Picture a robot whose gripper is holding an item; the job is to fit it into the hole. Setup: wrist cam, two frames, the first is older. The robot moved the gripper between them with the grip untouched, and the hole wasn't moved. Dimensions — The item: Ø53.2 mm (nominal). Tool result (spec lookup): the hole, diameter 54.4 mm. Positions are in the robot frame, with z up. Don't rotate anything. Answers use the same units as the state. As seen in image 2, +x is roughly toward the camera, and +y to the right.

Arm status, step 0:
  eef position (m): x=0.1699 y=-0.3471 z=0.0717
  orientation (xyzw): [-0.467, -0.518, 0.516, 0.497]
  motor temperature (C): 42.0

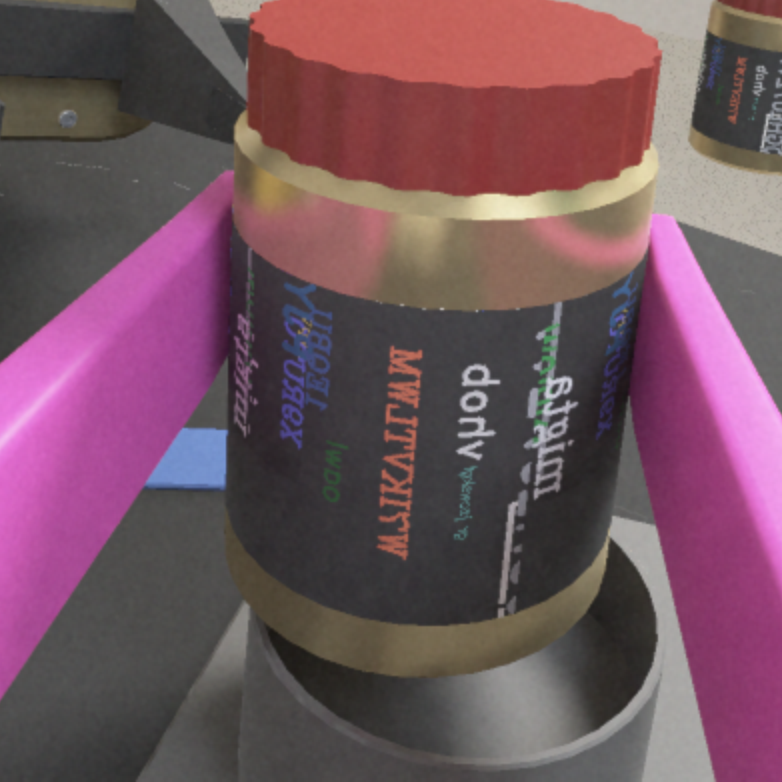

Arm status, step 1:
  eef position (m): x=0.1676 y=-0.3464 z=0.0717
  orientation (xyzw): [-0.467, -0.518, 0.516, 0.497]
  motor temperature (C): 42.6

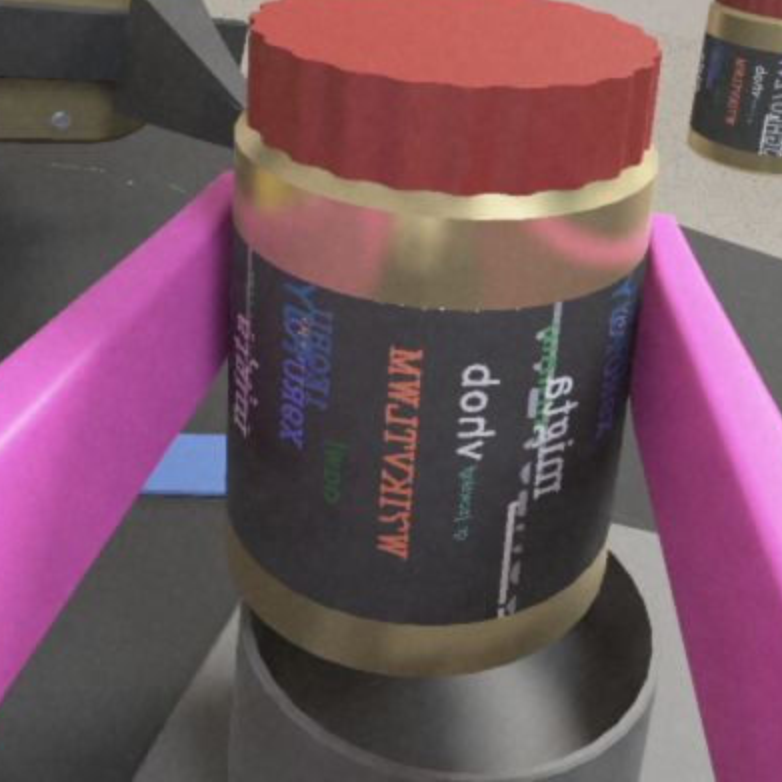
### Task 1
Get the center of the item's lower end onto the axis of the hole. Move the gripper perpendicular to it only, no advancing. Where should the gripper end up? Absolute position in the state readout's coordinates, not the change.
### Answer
x=0.1739 y=-0.3397 z=0.0717
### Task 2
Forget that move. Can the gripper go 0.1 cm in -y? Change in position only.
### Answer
x=0.0000 y=-0.0010 z=0.0000
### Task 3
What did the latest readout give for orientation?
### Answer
[-0.467, -0.518, 0.516, 0.497]
